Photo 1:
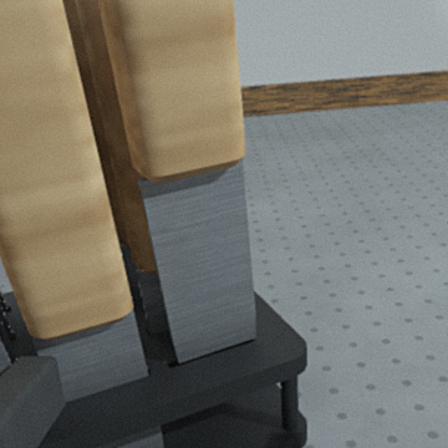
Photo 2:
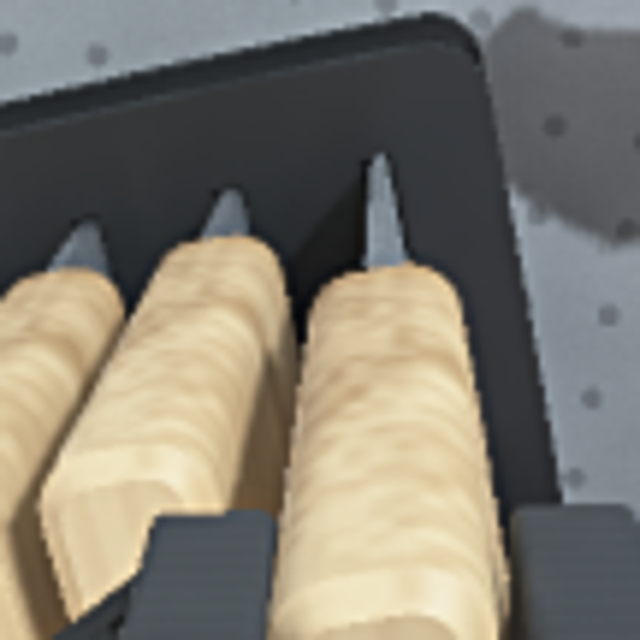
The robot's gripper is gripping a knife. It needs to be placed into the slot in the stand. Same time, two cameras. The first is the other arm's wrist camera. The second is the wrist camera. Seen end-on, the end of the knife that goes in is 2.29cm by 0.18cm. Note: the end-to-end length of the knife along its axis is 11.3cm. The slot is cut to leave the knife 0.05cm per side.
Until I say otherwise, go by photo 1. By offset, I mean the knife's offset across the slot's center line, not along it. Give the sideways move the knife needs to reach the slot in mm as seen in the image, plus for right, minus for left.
-2.0 mm
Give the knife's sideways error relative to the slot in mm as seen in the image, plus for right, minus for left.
+2.0 mm
